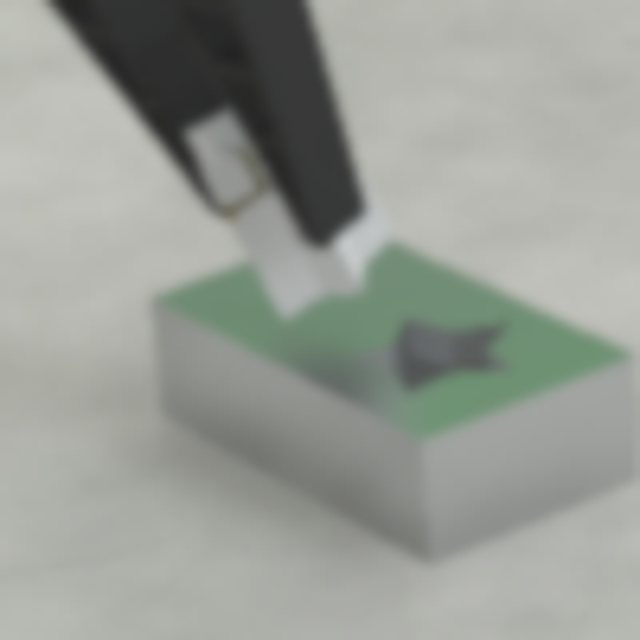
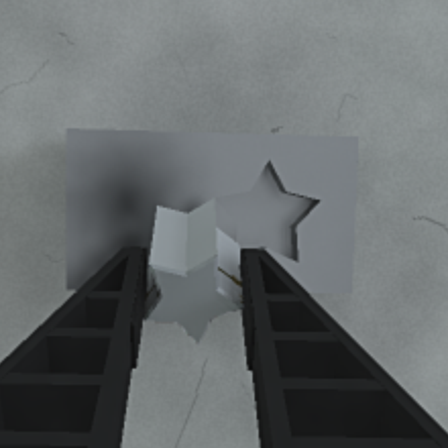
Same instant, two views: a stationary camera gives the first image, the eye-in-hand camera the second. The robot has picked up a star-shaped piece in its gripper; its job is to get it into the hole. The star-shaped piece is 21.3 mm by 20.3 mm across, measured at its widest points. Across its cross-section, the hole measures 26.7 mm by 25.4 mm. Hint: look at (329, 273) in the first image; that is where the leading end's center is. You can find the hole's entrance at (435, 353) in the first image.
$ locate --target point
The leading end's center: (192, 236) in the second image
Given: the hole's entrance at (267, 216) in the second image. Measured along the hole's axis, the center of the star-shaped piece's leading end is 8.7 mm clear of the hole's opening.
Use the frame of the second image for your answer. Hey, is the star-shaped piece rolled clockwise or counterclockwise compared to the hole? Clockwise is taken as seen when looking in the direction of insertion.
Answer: clockwise
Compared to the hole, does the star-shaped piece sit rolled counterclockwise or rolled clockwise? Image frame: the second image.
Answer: clockwise
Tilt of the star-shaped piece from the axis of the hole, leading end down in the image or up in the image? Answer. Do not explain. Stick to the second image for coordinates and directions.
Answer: up
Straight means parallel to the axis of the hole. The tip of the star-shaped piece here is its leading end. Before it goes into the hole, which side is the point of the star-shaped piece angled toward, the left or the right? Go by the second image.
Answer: It's angled toward the right.
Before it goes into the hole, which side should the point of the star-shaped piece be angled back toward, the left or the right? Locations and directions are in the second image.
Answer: It should be angled back toward the left.
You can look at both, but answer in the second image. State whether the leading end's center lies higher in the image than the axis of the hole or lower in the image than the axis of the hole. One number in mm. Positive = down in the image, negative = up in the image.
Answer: 4.4
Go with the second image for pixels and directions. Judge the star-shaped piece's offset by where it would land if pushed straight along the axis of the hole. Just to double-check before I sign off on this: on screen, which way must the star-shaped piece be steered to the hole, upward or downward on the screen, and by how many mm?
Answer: Upward, 4.4 mm
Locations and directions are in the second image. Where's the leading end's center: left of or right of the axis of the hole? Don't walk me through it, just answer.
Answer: left
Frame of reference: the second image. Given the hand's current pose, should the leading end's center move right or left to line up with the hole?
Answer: right
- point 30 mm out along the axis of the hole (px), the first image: (424, 168)
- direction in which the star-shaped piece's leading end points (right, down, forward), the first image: [0.52, 0.67, 0.54]
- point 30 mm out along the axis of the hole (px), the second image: (296, 219)
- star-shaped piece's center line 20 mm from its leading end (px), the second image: (191, 276)
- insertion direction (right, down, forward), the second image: [-0.09, -0.11, 0.99]
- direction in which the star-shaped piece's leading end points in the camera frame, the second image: [0.01, -0.47, 0.88]
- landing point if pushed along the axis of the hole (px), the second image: (188, 234)
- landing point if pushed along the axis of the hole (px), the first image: (333, 324)
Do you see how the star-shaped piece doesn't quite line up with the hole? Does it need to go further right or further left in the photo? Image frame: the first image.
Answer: It needs to go further right.
